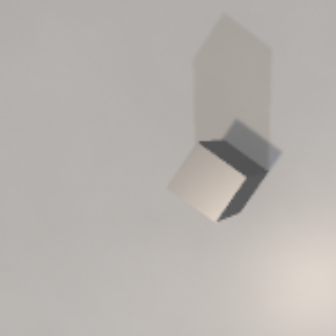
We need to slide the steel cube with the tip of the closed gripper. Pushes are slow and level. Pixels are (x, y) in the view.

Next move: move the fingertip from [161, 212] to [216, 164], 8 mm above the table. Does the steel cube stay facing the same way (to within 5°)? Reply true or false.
false
